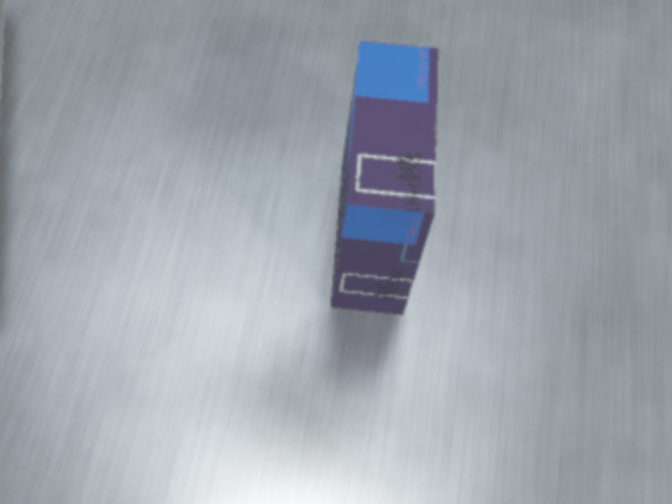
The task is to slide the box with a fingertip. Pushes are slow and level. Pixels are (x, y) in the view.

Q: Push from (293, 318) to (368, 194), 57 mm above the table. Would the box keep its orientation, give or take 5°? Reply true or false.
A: true
